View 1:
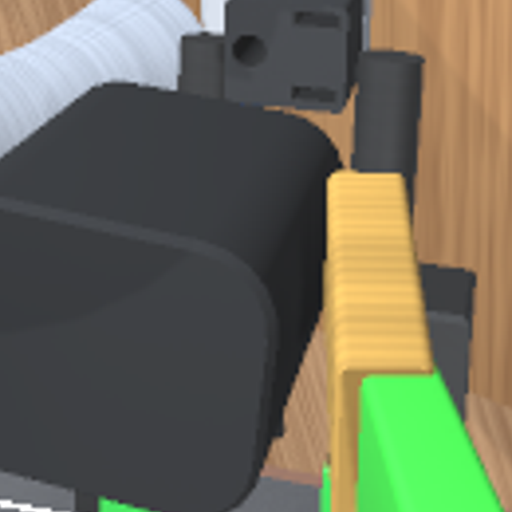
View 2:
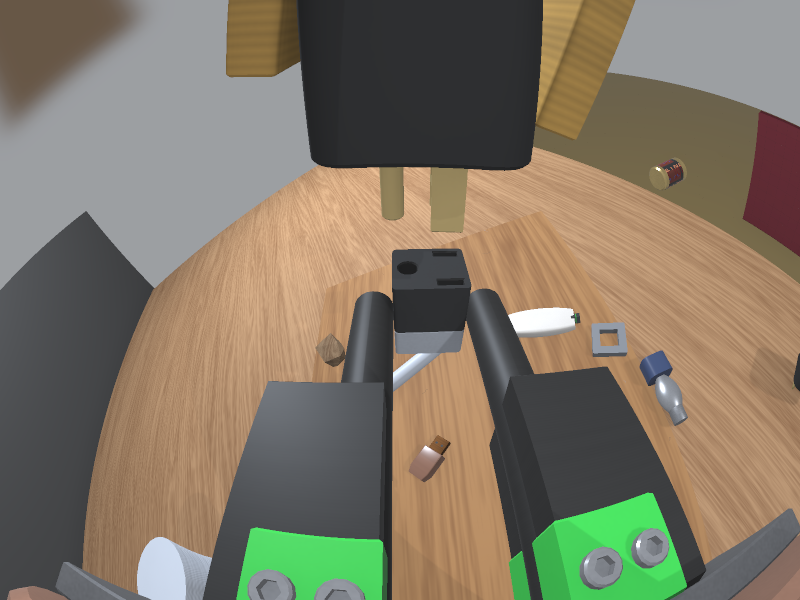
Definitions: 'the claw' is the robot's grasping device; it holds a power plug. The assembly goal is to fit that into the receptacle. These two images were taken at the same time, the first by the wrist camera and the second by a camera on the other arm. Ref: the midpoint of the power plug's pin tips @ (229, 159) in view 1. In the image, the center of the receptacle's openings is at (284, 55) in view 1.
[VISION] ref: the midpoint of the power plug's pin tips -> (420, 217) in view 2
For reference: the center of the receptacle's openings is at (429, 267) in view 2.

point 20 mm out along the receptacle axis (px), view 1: (252, 101)
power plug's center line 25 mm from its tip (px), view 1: (173, 234)
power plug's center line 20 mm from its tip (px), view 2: (421, 123)
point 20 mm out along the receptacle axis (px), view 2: (431, 200)
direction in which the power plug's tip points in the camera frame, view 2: [0.02, 0.77, 0.64]
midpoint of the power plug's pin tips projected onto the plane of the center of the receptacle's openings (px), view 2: (419, 289)
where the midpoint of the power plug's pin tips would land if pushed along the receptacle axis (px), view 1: (263, 106)
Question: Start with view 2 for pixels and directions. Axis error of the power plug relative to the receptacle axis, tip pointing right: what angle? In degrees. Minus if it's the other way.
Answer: 0
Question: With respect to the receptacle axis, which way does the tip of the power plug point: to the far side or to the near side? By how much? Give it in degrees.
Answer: 3 degrees to the near side
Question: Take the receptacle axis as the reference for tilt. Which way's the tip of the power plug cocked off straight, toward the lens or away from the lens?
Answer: Toward
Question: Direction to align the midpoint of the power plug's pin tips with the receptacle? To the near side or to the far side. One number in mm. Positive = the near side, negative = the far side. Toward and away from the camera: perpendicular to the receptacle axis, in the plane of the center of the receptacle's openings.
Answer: -9.5
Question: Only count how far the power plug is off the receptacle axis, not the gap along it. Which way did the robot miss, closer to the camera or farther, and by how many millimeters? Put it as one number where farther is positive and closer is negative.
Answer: -9.5 mm
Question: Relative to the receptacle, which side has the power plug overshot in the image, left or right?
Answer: Left
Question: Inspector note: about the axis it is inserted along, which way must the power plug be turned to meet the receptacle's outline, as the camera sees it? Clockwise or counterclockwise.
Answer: counterclockwise
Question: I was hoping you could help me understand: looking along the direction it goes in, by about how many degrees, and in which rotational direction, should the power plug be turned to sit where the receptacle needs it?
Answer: 4° counterclockwise
